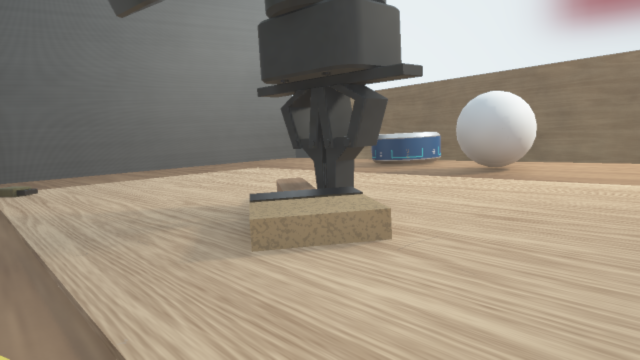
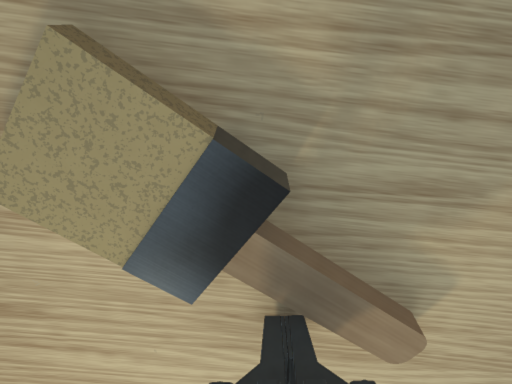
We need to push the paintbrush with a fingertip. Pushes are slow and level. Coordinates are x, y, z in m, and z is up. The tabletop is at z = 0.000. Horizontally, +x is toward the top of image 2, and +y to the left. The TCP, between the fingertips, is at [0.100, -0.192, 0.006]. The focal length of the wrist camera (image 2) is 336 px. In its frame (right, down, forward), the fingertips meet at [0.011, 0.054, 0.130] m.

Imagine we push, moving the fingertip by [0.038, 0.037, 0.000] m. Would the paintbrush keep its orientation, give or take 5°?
No
